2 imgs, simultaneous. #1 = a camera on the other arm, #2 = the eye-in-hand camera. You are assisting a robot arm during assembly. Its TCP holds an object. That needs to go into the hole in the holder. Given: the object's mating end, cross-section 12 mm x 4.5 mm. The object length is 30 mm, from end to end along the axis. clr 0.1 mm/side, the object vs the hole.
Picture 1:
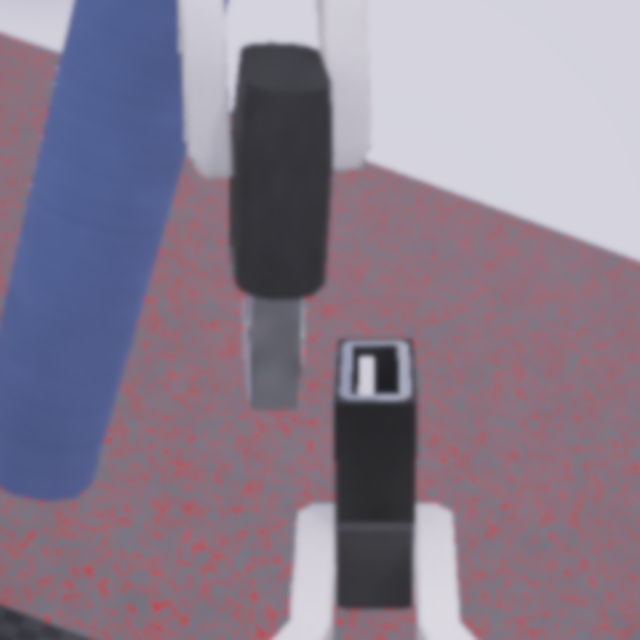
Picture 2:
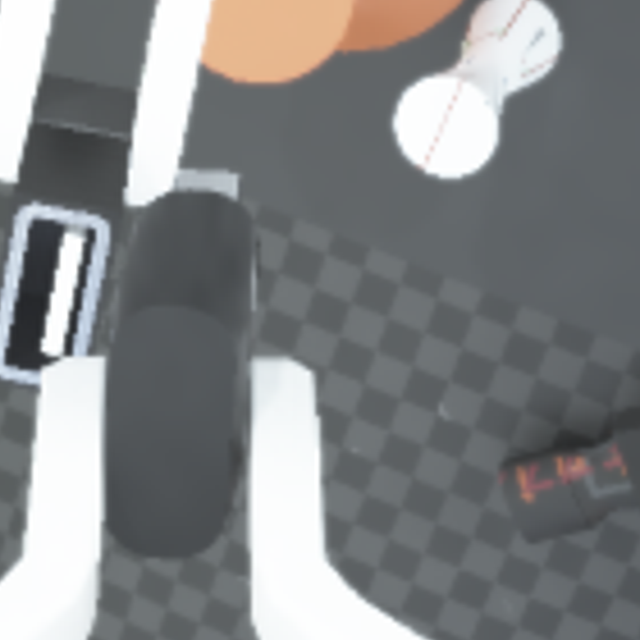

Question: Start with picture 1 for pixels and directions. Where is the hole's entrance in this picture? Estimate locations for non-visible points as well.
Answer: x=375, y=368
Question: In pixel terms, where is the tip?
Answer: x=270, y=377
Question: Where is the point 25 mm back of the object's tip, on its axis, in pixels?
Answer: x=281, y=119
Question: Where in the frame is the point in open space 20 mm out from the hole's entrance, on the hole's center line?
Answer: x=376, y=172
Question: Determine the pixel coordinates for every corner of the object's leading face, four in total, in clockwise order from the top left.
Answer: x=243, y=346, x=289, y=346, x=300, y=410, x=249, y=410
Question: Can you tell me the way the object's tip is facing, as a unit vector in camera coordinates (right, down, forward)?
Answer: [-0.07, 0.91, 0.41]
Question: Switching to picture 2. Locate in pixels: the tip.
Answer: x=204, y=252
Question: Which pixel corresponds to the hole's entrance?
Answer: x=49, y=298
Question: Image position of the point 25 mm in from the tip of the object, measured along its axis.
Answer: x=175, y=400
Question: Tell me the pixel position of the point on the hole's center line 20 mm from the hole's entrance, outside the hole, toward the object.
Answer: x=23, y=442
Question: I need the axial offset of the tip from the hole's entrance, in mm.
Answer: 2.1 mm
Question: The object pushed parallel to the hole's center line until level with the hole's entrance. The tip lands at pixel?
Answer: x=204, y=239
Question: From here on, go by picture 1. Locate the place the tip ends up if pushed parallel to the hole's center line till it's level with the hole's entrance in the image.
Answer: x=270, y=397
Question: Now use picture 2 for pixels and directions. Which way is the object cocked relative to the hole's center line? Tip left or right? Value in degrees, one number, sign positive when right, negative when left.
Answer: 4
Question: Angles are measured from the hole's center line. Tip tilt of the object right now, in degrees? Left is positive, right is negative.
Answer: -4°
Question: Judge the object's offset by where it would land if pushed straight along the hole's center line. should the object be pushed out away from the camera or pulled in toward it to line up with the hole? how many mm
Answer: pushed out away from the camera, 5.9 mm
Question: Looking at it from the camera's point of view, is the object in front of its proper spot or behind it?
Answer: front
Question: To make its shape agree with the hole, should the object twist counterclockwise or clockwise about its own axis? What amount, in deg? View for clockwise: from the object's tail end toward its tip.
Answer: Clockwise, 8°
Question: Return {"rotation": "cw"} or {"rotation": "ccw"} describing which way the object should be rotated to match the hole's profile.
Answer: {"rotation": "cw"}
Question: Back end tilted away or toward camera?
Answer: toward
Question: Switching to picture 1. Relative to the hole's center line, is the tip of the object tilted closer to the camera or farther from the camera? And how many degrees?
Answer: Farther, 5°
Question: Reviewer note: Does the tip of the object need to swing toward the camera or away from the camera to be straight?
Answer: The tip needs to swing 5° toward the camera.
